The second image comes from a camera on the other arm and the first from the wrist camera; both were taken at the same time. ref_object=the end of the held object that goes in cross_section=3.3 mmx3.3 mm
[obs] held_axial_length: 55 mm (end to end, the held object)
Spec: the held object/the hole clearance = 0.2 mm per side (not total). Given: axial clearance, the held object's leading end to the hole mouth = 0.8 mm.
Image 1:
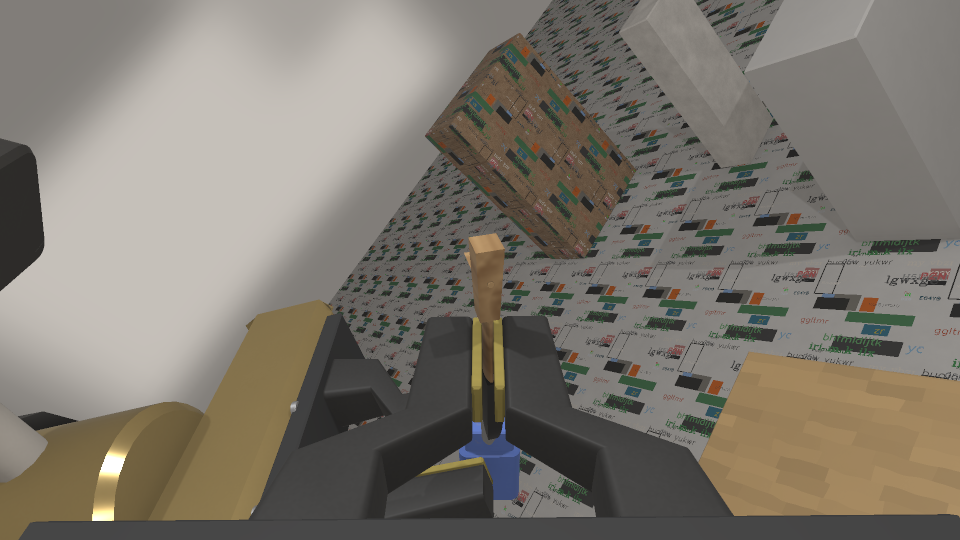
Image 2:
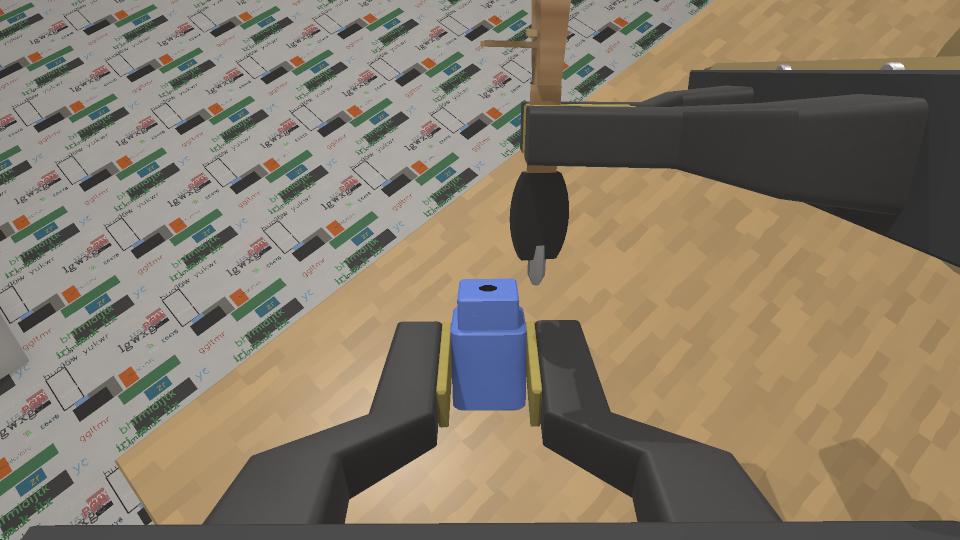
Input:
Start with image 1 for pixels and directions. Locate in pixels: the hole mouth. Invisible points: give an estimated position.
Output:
(488, 413)
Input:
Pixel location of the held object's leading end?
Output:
(489, 442)
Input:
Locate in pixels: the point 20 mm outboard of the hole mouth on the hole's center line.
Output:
(488, 352)
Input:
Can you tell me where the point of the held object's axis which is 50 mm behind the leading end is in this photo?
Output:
(486, 265)
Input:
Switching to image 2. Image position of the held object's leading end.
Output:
(535, 284)
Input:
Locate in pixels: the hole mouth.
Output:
(488, 288)
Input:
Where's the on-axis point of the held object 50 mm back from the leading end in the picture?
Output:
(550, 15)
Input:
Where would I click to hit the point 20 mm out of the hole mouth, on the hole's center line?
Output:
(486, 190)
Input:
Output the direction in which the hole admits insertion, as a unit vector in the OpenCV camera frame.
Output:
[0.01, 0.95, 0.32]
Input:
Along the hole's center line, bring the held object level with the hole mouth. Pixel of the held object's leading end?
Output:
(535, 287)
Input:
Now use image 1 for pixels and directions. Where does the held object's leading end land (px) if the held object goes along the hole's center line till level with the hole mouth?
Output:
(489, 444)
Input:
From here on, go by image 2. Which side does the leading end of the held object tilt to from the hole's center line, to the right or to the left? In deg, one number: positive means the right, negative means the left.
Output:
-2.0
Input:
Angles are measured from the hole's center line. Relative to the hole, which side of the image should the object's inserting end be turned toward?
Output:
Right
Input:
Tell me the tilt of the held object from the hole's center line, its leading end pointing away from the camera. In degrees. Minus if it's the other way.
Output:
0.0
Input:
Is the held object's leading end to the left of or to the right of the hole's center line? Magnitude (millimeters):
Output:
Right, 9.6 mm
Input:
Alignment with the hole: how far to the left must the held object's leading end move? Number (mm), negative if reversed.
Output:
9.6
